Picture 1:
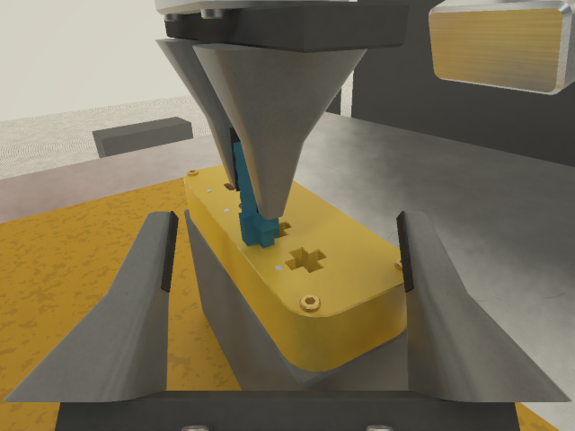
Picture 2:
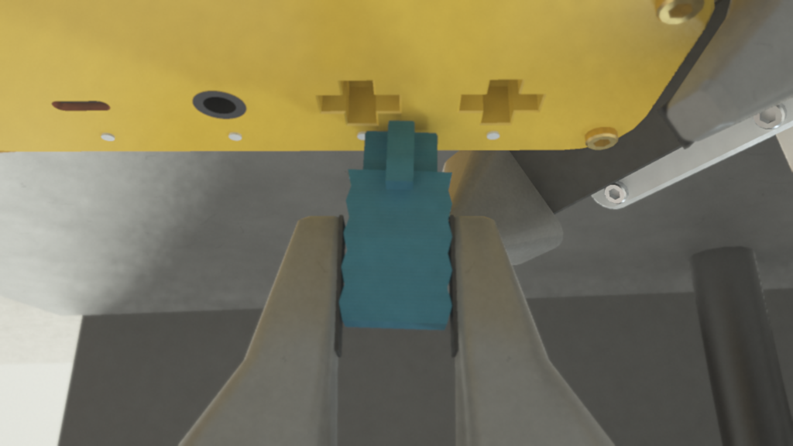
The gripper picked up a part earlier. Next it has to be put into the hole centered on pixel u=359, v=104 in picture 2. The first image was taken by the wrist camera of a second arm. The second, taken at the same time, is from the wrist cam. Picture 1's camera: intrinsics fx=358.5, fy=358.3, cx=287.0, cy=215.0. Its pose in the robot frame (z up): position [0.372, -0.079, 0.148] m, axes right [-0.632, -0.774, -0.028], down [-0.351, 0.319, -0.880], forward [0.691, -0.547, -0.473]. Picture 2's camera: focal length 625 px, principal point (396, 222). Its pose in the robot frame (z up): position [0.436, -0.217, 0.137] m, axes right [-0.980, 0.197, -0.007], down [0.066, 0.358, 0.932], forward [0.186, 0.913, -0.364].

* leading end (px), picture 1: (261, 239)
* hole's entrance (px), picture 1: (273, 228)
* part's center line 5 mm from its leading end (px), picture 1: (259, 225)
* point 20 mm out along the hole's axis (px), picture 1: (270, 173)
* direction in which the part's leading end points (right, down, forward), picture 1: [0.06, 0.89, 0.46]
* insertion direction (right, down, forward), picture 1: [0.03, 0.88, 0.47]
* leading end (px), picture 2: (401, 137)
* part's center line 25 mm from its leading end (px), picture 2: (395, 292)
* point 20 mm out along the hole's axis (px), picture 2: (355, 231)
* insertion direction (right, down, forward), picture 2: [0.01, -0.93, 0.36]
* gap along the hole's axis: 0.15 cm
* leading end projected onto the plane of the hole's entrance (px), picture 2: (401, 129)
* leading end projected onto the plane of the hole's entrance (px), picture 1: (261, 243)
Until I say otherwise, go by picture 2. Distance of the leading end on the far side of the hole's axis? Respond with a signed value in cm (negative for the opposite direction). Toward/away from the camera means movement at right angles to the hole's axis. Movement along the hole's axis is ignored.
0.69
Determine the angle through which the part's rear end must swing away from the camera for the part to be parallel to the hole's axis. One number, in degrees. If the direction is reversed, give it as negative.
-1.3
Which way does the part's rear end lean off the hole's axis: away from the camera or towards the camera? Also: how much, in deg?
away, 1.3°
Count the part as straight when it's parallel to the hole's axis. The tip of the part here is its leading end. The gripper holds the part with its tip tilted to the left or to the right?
The tip is tilted to the right.
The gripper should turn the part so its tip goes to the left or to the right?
So the tip goes to the left.
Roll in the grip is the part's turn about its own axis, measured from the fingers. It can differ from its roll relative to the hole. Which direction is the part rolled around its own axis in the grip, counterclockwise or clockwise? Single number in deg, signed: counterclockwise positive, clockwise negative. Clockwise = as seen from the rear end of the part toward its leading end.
0.0
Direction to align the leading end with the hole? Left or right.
left
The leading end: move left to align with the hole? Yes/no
yes
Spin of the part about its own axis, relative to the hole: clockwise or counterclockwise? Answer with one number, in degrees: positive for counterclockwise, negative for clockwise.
-1.1
